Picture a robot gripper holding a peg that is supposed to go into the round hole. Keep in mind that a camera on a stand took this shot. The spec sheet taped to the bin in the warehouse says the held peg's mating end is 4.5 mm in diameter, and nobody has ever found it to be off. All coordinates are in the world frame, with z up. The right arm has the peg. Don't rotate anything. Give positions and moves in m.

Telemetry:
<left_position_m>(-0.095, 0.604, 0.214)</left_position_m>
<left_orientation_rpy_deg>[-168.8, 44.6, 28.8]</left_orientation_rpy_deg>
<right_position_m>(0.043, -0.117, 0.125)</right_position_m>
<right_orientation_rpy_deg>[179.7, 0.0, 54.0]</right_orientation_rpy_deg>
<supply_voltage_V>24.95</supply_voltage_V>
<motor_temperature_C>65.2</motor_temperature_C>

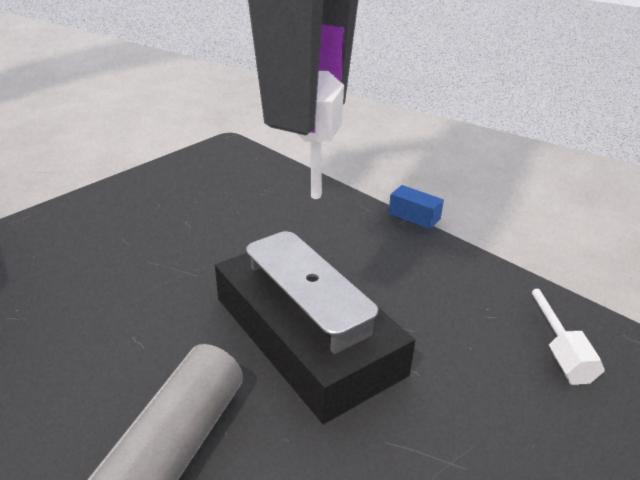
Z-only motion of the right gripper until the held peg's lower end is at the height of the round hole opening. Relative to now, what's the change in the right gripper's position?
(0.000, 0.000, -0.045)
